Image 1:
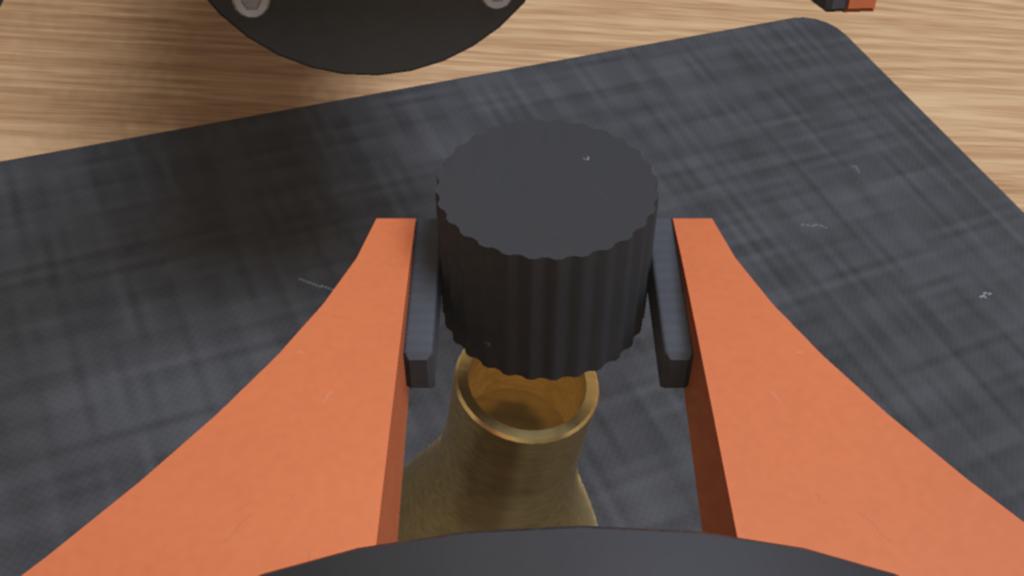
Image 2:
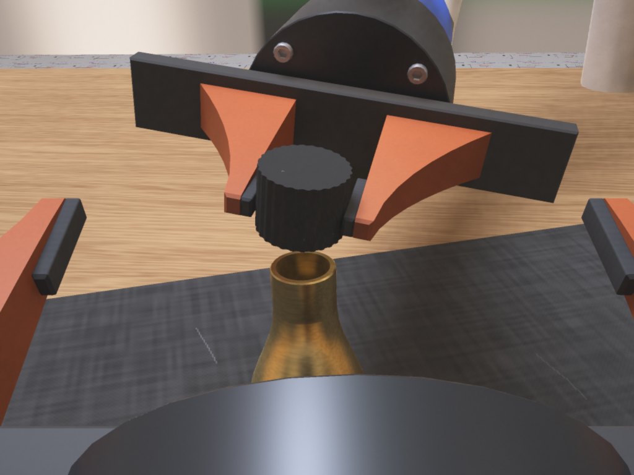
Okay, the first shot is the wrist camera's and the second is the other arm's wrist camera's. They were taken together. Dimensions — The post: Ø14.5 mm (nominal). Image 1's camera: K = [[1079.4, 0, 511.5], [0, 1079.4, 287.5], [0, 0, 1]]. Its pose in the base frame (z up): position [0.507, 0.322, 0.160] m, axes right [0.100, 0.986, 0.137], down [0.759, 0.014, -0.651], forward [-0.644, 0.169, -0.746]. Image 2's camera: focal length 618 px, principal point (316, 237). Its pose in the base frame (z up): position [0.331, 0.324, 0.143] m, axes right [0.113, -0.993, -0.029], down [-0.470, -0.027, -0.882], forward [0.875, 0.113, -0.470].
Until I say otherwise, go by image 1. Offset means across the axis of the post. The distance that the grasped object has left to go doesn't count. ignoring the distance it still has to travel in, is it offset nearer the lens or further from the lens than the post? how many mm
further from the lens, 1 mm
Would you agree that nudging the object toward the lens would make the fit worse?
No
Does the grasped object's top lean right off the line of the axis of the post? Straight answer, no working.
no
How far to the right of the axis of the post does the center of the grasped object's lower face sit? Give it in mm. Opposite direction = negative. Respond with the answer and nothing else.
0
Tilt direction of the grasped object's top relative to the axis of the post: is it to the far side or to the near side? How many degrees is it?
far side, 3°
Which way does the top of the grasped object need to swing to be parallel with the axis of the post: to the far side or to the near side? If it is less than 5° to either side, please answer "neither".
neither
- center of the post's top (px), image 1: (527, 379)
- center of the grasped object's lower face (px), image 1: (543, 304)
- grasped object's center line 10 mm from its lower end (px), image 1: (545, 221)
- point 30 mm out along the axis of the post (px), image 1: (584, 153)
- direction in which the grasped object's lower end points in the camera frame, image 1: [0.00, 0.72, 0.69]
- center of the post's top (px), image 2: (302, 265)
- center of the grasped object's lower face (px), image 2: (299, 226)
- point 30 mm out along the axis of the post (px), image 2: (296, 133)
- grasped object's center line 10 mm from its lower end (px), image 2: (303, 184)
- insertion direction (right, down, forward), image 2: [0.03, 0.88, 0.47]
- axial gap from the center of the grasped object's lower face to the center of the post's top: 10 mm
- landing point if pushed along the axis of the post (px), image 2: (301, 268)
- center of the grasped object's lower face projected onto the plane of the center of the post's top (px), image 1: (527, 370)
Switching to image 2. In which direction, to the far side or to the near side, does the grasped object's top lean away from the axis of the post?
near side
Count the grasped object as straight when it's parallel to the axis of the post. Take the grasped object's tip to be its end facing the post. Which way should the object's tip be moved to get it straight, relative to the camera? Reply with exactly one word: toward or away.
toward
